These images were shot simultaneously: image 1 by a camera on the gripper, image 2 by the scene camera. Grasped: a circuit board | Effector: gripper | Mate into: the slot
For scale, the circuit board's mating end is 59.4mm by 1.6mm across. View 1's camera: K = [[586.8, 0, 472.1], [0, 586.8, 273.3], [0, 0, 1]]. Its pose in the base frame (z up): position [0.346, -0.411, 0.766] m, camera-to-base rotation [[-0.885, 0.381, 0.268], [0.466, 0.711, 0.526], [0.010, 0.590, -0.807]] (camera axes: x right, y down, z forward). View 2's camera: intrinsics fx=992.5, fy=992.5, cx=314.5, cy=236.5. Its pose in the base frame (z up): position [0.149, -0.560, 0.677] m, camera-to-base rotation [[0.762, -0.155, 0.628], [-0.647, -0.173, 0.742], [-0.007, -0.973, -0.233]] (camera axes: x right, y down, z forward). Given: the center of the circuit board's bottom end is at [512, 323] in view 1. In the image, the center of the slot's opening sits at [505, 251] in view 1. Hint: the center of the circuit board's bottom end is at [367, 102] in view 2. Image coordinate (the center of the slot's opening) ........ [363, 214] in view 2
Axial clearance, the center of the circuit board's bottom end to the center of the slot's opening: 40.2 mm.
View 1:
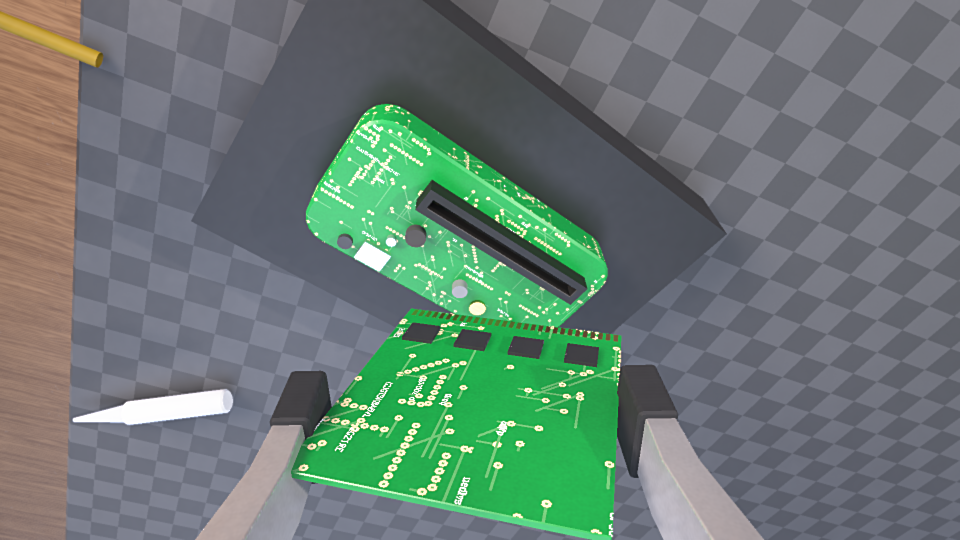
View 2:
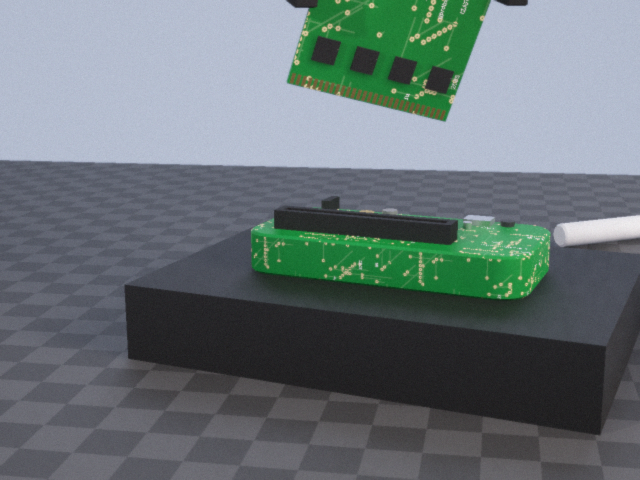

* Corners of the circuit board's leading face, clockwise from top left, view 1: [414, 308], [617, 334], [617, 339], [414, 313]
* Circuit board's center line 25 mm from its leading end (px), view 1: [492, 370]
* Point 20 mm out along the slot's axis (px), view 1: [509, 287]
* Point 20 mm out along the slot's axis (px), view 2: [363, 159]
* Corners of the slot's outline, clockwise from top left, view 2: [283, 209], [287, 207], [448, 220], [445, 222]
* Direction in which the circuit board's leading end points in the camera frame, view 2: [-0.29, 0.88, 0.38]
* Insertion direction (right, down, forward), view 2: [0.01, 0.97, 0.23]
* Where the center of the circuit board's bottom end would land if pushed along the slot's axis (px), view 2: [367, 216]
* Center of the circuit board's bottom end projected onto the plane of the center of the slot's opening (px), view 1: [504, 244]
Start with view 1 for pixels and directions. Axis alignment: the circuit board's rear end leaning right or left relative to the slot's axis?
Left
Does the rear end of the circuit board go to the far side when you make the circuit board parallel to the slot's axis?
Yes
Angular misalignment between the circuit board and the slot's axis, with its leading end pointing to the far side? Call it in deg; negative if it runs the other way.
15
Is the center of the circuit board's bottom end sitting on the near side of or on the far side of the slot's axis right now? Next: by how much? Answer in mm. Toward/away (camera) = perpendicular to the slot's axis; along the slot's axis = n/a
2.9 mm to the near side
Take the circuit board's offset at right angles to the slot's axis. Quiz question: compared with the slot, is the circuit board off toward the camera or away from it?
Toward it
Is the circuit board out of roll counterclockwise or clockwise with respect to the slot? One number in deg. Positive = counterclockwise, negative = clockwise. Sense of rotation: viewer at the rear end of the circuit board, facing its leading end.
37
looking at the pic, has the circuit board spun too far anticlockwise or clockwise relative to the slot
anticlockwise
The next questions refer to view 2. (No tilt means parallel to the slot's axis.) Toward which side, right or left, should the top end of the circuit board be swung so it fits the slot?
left
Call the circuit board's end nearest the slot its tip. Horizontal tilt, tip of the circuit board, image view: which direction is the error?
Left
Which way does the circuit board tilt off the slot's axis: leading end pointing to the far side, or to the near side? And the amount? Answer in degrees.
9° to the far side
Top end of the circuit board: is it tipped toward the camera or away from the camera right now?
toward
